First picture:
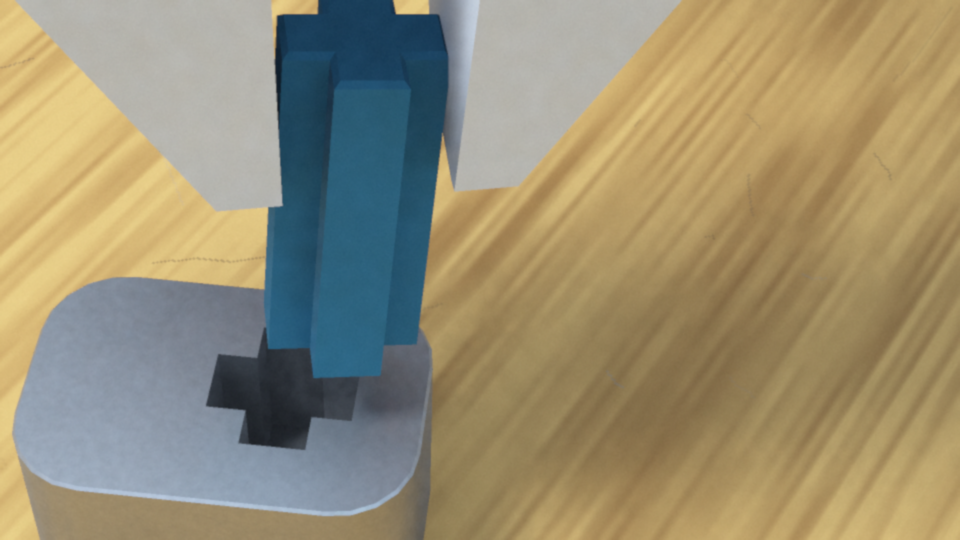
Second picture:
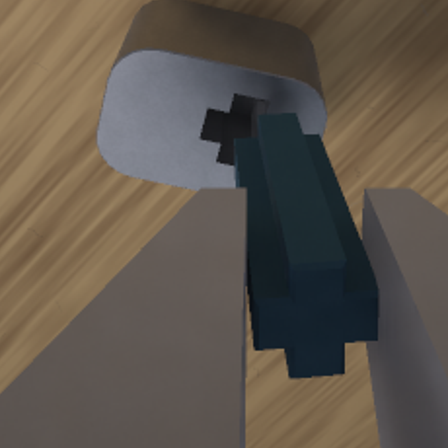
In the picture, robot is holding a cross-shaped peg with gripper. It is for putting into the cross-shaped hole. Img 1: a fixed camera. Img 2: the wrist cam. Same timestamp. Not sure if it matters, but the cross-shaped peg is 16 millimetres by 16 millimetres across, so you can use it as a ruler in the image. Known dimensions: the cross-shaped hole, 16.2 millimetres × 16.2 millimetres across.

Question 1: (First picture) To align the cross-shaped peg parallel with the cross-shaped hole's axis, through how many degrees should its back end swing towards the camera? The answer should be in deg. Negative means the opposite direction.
6
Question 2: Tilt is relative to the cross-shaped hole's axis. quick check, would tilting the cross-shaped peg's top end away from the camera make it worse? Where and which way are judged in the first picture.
yes
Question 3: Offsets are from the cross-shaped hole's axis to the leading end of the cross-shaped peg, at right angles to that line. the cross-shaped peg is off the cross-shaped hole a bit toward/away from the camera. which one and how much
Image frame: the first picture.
away, 2 mm
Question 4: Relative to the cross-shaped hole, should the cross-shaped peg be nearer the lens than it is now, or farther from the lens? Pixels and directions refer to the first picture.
Nearer
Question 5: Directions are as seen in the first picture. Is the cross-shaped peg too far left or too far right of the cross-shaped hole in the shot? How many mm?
Right, 6 mm
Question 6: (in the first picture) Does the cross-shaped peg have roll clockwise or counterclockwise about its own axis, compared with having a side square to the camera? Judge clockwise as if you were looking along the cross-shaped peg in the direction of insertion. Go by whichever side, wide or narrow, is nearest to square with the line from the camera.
counterclockwise
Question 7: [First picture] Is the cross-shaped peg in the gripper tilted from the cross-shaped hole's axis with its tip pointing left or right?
left
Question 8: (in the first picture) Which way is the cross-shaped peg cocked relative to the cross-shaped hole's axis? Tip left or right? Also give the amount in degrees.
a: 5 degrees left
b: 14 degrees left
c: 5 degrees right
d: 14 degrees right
a
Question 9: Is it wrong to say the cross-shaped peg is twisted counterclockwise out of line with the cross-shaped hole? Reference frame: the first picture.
No
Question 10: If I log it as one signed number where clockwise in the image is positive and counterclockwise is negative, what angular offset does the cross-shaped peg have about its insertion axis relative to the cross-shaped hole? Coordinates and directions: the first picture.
-14°
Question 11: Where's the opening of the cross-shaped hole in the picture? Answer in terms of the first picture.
[284, 387]
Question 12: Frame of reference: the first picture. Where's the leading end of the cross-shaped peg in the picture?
[339, 327]
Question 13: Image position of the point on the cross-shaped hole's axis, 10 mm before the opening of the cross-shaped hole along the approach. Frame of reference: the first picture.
[279, 331]
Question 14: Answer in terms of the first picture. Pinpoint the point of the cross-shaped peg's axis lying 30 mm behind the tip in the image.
[357, 111]
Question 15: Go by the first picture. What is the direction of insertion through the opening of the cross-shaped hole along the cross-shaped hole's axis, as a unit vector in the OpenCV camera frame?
[-0.03, 0.64, 0.76]
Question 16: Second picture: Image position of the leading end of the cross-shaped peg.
[276, 152]
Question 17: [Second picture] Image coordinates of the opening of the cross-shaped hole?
[242, 132]
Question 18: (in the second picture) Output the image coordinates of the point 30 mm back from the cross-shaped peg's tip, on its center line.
[304, 268]
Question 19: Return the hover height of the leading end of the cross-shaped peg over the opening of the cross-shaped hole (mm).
8 mm
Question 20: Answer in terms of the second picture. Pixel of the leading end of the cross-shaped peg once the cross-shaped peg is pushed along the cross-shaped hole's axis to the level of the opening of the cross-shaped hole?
[275, 126]
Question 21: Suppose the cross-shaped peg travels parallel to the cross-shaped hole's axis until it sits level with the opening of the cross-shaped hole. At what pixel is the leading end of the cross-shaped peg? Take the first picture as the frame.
[341, 372]
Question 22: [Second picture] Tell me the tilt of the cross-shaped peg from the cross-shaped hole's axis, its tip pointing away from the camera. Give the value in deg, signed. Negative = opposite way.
6
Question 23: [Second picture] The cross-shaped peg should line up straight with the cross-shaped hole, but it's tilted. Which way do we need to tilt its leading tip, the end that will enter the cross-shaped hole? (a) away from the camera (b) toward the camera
b
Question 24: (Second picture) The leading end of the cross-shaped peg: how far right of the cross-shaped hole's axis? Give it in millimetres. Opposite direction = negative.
7
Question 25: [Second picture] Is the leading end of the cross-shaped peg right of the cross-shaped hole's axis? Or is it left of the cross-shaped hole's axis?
right
